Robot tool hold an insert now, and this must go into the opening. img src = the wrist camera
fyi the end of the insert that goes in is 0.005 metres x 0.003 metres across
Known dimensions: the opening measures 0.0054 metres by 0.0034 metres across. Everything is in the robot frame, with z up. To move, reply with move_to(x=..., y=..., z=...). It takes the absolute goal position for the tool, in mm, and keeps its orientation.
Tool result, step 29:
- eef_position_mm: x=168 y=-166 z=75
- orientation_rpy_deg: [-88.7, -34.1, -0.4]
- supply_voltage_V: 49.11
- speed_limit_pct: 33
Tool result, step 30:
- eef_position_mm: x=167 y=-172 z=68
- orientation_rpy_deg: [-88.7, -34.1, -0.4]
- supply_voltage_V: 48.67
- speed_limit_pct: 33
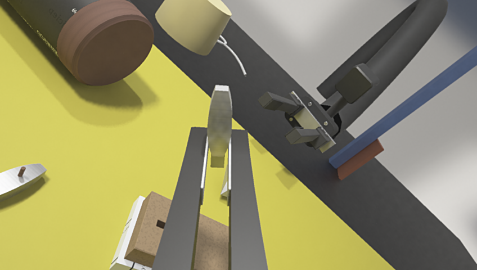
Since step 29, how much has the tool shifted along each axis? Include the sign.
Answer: x=-1 y=-6 z=-7
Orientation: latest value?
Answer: [-88.7, -34.1, -0.4]
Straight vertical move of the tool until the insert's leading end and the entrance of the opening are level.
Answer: move_to(x=167, y=-172, z=24)
